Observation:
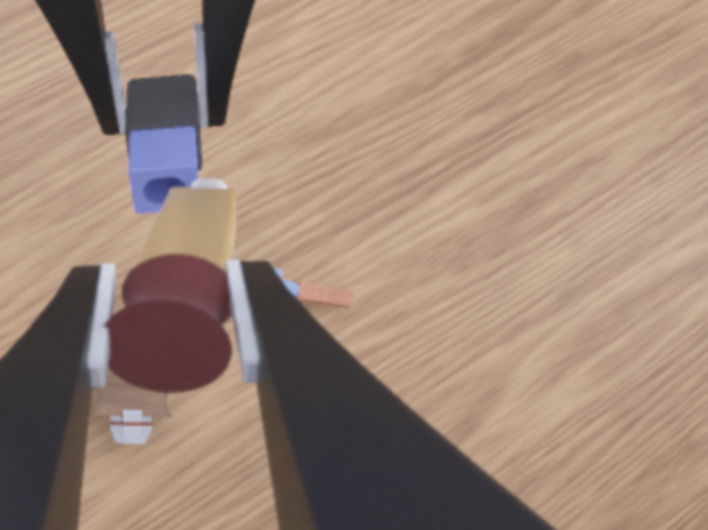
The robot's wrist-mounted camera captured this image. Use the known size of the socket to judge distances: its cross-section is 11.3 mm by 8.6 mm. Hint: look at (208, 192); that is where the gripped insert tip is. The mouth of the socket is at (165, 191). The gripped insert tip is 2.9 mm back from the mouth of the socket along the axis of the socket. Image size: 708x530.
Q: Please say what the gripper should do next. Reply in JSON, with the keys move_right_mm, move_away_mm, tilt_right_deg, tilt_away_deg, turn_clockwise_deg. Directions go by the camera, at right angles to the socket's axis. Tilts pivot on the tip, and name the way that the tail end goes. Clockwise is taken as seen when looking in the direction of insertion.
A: {"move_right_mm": -10.8, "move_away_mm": 1.1, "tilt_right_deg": 7, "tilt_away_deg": 23, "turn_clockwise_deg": -2}
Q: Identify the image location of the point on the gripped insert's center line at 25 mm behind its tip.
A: (198, 225)
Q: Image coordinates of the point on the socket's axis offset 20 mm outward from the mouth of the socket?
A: (166, 245)
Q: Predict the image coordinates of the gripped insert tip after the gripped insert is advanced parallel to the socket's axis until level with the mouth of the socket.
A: (207, 185)
